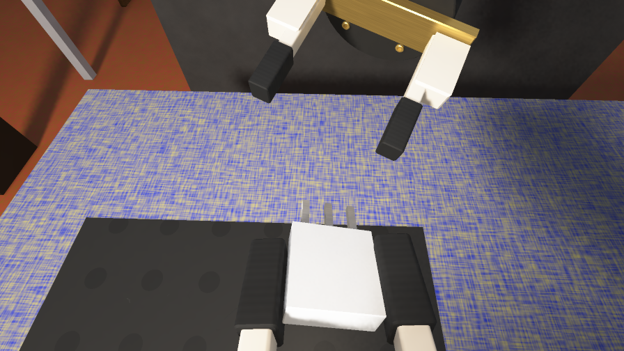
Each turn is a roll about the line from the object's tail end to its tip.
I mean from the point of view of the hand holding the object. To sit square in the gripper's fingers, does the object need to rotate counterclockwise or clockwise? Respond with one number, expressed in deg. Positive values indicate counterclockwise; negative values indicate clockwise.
+15
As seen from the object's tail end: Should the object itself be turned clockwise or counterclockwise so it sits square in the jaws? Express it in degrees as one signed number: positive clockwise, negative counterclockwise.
-15
